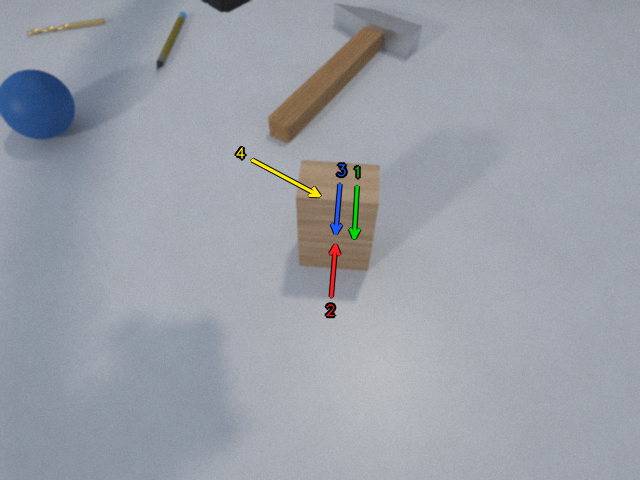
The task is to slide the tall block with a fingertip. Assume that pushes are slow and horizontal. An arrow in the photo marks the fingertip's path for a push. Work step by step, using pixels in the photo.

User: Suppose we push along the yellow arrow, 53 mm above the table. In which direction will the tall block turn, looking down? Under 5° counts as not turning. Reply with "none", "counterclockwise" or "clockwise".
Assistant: Center of mass: [336, 218]
Path: [252, 160] to [318, 195]
The line of the push goes through the center of mass.
That leaves almost no lever to turn it.
Answer: none
